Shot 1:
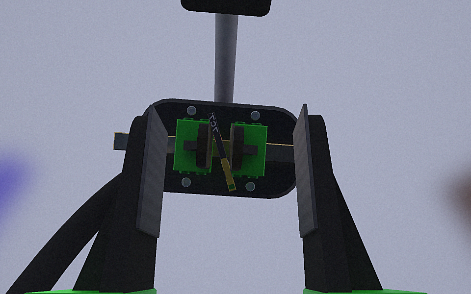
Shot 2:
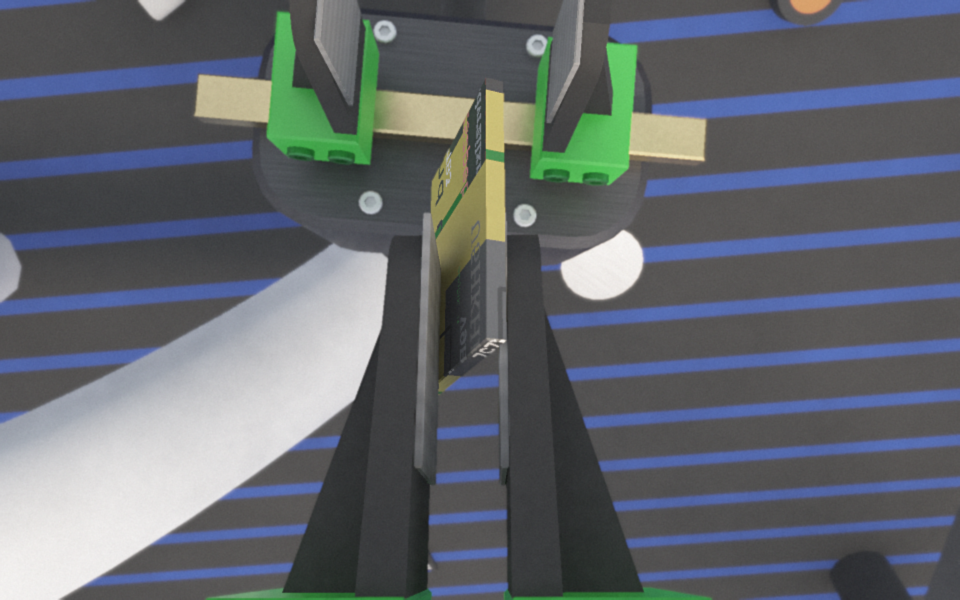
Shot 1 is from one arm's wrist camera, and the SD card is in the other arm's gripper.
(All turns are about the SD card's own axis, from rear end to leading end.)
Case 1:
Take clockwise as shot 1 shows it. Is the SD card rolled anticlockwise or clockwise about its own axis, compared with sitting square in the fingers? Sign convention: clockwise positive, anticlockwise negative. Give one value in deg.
-20
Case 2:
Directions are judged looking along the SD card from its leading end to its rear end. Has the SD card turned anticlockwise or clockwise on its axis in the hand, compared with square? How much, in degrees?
Anticlockwise, 20 degrees
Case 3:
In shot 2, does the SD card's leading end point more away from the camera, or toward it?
Away
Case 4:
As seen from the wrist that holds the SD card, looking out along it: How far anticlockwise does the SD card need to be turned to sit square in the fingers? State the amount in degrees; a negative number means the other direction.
20
